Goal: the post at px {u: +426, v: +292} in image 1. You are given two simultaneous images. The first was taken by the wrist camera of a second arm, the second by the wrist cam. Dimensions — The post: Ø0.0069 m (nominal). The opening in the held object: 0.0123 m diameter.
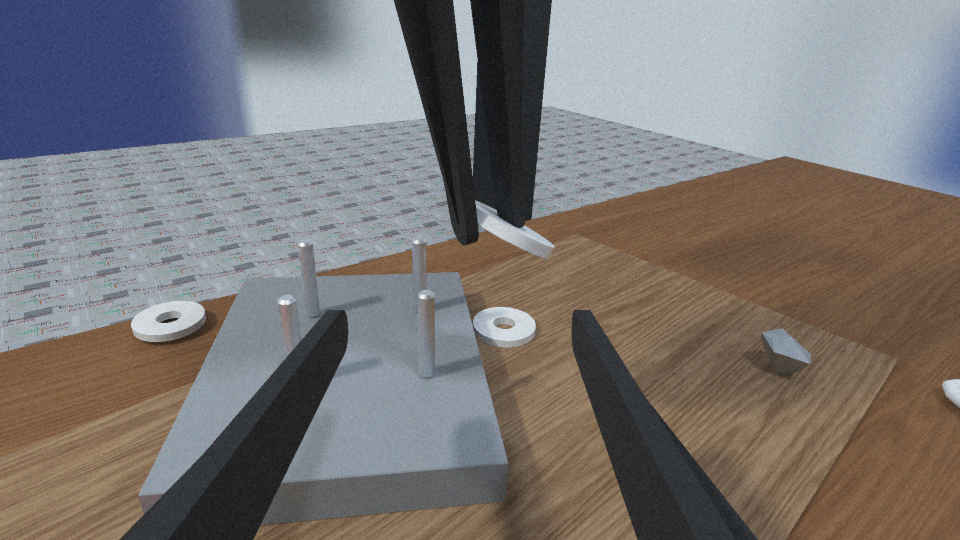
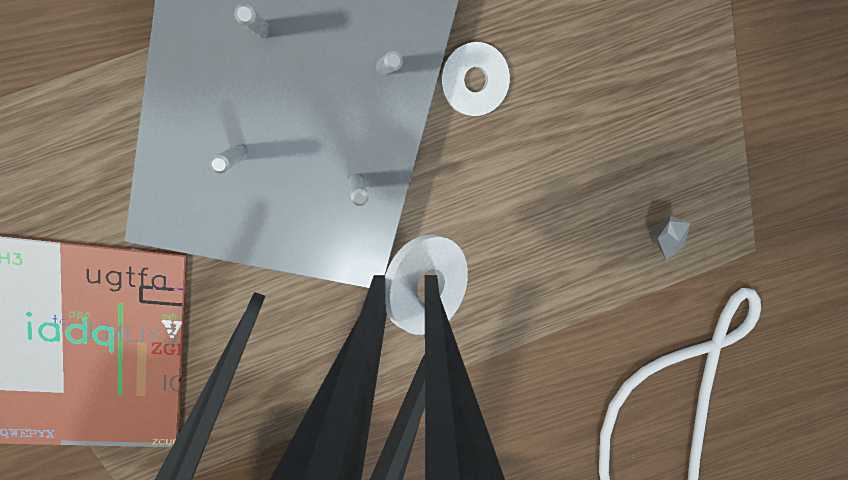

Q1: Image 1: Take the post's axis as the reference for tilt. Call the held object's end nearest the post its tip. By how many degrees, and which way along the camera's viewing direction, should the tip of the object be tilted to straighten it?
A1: 13° away from the camera

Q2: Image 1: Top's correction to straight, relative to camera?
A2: 13° toward the camera.
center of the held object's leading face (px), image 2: [423, 282]
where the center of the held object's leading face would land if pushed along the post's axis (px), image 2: [409, 254]

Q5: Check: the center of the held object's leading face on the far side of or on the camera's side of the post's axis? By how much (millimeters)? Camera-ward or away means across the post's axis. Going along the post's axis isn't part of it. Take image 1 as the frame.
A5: 14.4 mm to the camera's side
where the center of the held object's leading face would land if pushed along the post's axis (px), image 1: [498, 313]
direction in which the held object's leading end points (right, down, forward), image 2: [-0.63, -0.21, 0.75]
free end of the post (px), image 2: [359, 198]
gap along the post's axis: 32.2 mm
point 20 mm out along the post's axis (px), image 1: [426, 246]

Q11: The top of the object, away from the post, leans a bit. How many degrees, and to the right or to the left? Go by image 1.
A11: 26° to the right

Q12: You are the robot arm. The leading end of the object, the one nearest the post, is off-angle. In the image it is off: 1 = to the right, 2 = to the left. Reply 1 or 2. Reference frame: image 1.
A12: 2
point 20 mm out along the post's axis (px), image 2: [362, 209]
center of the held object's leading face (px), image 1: [504, 233]
